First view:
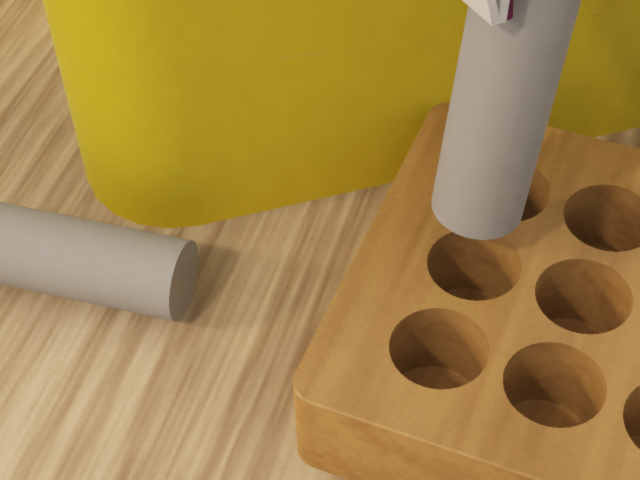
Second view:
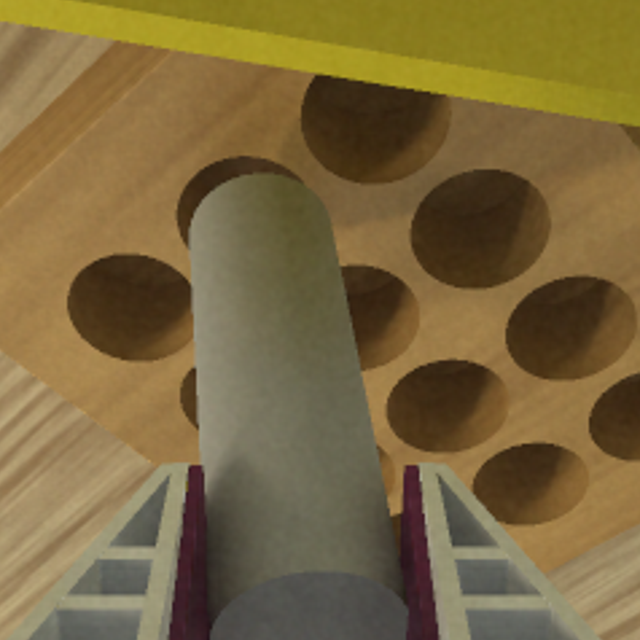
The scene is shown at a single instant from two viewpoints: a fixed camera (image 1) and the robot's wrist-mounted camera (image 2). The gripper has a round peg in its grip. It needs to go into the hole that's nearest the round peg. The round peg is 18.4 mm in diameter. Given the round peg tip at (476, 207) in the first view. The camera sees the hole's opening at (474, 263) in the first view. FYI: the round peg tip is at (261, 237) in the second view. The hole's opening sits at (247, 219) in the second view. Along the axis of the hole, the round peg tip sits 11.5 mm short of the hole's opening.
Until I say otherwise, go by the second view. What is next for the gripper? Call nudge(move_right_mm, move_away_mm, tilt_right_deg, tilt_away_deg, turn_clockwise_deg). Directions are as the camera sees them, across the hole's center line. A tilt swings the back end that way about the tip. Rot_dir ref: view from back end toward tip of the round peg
nudge(-1.9, 4.8, -5, 0, 0)
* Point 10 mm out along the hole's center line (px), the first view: (478, 231)
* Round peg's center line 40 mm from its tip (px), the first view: (514, 44)
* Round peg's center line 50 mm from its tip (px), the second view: (295, 515)
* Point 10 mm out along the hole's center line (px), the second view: (244, 261)
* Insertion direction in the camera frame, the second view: [0.00, -0.70, 0.72]
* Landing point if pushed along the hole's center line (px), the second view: (263, 189)
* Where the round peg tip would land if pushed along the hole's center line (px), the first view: (472, 244)

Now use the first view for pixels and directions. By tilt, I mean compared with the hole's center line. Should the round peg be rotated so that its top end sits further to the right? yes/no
no

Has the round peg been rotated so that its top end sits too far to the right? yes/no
yes
